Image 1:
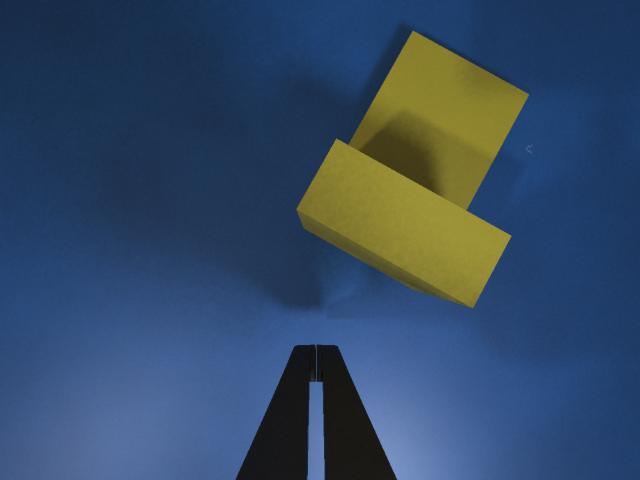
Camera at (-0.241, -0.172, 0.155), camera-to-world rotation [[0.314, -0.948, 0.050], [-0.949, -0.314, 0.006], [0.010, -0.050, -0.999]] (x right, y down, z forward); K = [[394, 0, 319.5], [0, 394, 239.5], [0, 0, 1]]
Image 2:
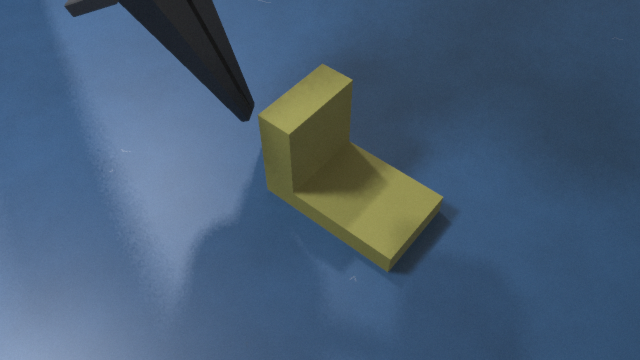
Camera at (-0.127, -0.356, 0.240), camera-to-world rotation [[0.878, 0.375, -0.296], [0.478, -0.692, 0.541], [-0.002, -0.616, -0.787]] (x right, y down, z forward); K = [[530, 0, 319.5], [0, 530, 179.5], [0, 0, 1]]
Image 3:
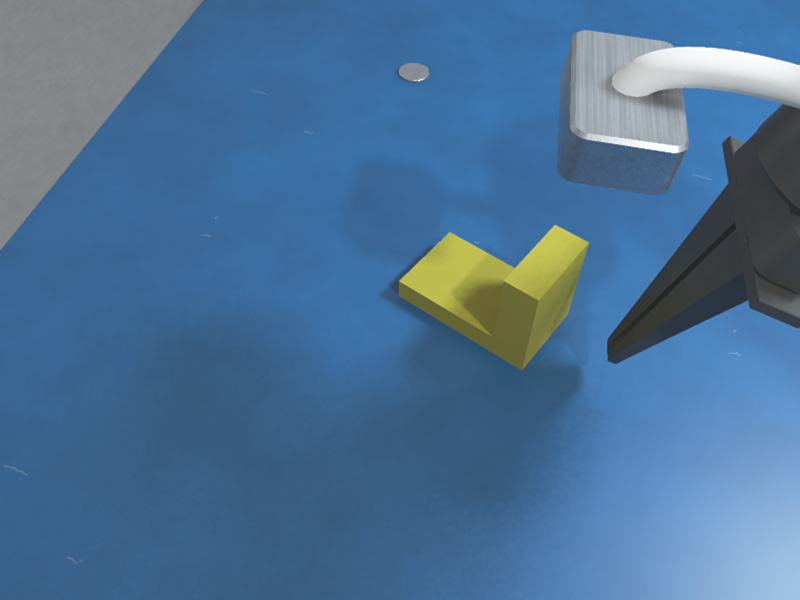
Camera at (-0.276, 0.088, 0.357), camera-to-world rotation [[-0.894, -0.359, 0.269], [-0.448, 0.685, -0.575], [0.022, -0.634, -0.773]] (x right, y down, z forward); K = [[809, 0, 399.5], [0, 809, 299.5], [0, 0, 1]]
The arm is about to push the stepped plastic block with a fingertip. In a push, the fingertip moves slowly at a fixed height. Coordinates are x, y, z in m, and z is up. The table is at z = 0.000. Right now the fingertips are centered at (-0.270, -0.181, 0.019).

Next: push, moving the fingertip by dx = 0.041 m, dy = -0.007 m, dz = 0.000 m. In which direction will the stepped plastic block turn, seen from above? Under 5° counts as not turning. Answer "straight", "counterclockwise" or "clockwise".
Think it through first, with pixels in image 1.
The push goes from (316, 349) to (374, 241).
In image 1, it goes mostly up.
The center of mass is at (402, 190).
The push's line passes through the center of mass.
Pushing up, through the center of mass, slides it with almost no turn.
Answer: straight

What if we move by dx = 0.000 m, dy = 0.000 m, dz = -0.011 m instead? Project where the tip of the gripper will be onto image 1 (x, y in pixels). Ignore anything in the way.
(316, 342)

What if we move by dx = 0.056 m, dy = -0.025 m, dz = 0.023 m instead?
(461, 207)

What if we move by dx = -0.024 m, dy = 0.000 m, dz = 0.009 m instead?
(291, 431)
